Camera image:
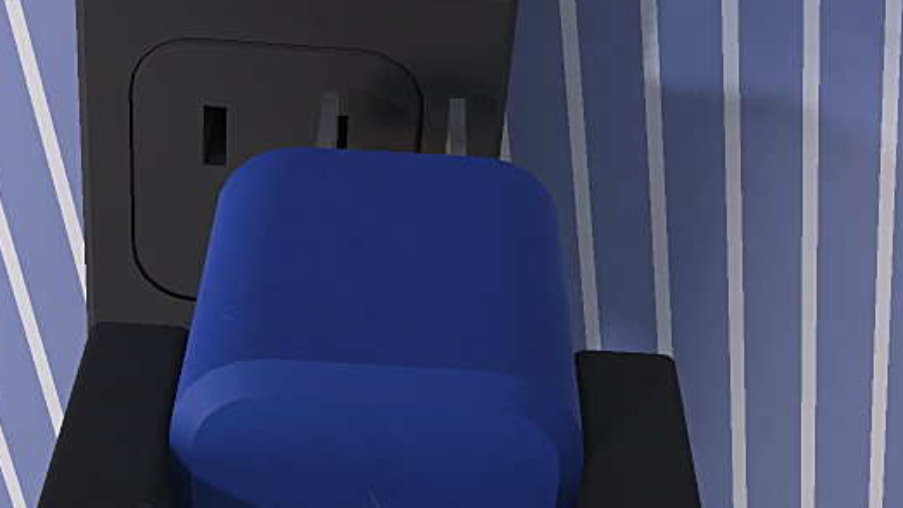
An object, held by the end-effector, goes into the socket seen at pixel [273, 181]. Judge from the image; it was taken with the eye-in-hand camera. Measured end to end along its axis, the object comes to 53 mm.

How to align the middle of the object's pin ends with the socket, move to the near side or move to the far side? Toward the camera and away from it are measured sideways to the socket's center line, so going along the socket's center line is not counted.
Far side
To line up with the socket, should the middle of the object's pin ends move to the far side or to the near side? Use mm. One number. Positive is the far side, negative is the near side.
5.8
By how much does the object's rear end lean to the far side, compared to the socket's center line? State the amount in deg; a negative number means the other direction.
0
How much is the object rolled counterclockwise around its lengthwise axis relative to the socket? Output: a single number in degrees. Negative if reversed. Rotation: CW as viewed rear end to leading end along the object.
1
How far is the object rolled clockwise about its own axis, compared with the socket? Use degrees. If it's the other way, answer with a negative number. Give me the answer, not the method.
-1
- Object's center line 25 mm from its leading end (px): x=383, y=304
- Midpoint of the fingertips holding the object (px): x=378, y=395
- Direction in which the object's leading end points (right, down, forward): [0.05, -0.53, 0.85]
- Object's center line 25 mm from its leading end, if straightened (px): x=382, y=305
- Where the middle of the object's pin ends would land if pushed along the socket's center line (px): x=391, y=148
